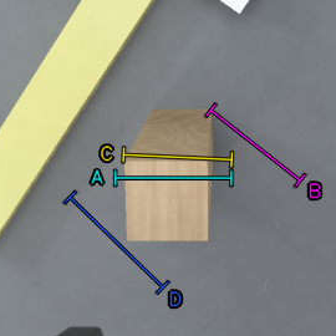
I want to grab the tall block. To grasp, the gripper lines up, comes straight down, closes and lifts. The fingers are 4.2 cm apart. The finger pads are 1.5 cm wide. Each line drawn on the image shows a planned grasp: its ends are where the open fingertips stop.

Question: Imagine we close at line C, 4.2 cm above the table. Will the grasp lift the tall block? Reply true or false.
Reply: true
